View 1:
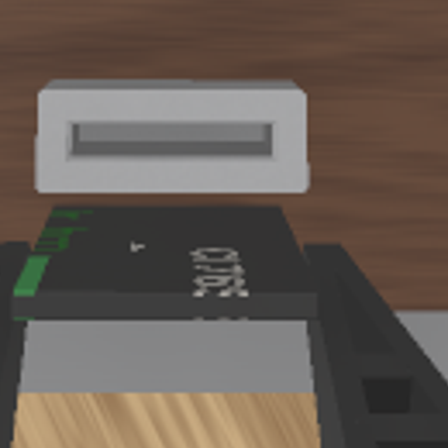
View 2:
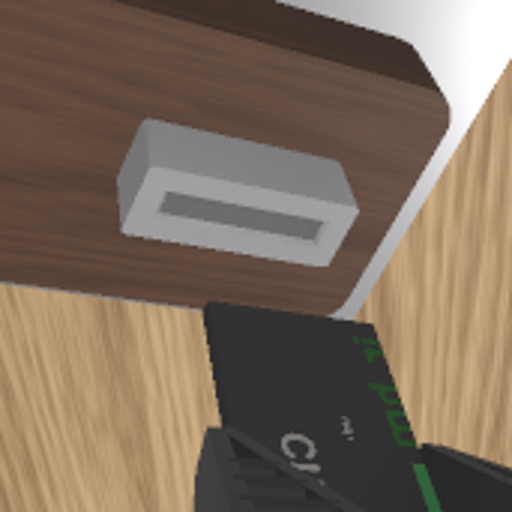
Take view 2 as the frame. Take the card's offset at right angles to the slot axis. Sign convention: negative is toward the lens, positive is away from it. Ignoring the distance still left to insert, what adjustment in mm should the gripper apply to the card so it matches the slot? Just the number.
3.0
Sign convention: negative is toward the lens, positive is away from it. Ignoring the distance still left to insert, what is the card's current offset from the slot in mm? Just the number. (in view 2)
-3.0
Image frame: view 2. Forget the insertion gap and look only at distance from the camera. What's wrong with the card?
Too close to the camera.
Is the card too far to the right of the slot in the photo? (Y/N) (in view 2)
Y
